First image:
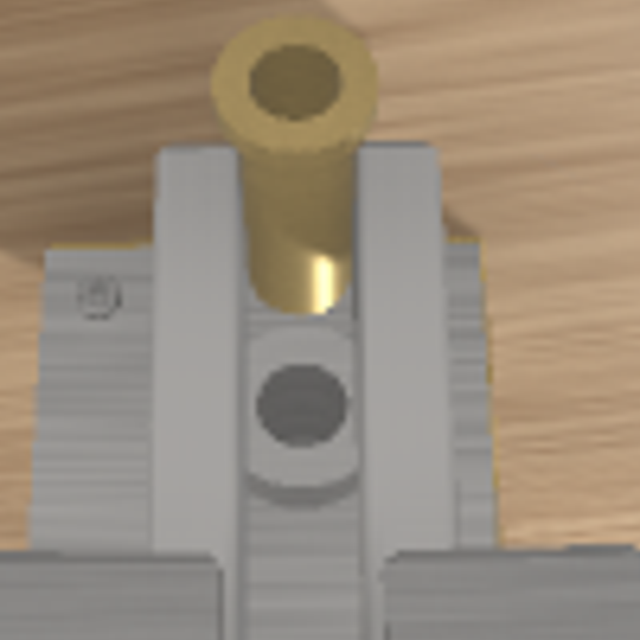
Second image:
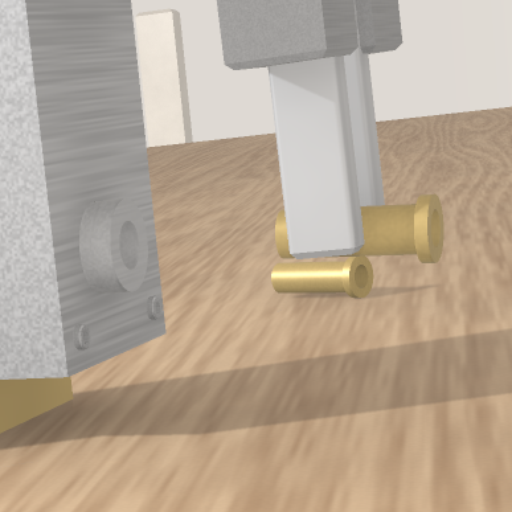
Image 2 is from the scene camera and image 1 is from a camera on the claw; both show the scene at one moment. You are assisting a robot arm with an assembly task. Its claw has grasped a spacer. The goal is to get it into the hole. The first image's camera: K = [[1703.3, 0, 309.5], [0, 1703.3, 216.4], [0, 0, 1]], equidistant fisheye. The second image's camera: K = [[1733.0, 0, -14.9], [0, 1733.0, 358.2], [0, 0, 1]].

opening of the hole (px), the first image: (302, 405)
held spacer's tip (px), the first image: (299, 269)
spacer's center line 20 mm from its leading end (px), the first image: (296, 116)
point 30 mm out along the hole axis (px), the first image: (299, 245)
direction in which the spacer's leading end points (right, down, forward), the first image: [0.01, 0.51, 0.86]
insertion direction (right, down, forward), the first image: [0.00, 0.48, 0.88]
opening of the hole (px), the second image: (129, 245)
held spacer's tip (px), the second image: (282, 234)
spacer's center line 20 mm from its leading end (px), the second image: (410, 229)
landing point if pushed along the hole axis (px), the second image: (129, 245)
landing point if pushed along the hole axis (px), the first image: (302, 404)
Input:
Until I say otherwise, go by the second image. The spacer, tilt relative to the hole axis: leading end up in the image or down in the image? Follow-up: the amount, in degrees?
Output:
up, 2.1°
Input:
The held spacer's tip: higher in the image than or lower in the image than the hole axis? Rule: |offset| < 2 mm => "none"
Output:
none
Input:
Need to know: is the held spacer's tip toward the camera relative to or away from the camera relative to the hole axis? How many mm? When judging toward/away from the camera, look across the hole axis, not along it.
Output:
0.0 mm
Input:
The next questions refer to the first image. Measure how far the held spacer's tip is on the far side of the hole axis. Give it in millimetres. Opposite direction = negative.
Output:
0.1
